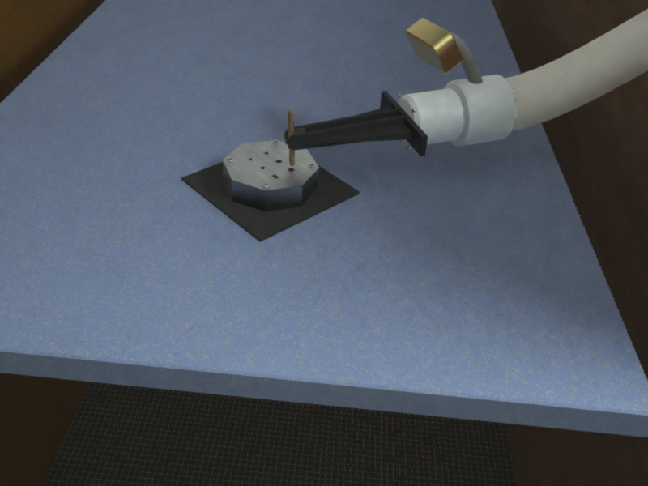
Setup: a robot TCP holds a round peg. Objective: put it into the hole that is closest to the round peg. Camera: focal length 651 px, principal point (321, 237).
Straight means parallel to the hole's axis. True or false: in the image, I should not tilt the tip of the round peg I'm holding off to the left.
False

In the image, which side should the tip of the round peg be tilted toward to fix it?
Left

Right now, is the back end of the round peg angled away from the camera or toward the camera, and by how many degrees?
Away from the camera, 4.6 degrees

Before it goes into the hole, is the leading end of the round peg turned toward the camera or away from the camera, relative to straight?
toward
